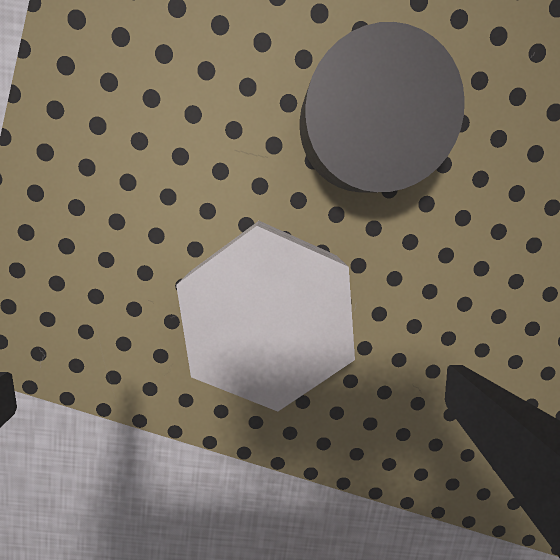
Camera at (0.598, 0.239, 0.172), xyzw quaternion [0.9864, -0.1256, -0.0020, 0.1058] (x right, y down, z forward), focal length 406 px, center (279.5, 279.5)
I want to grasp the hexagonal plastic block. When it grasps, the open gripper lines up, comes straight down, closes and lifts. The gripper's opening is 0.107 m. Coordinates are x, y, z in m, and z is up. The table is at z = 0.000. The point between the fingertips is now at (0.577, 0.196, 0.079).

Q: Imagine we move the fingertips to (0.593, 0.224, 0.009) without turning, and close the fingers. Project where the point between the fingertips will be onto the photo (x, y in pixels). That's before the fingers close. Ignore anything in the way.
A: (267, 234)

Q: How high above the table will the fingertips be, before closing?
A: 0.009 m

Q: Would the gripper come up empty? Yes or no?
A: Yes
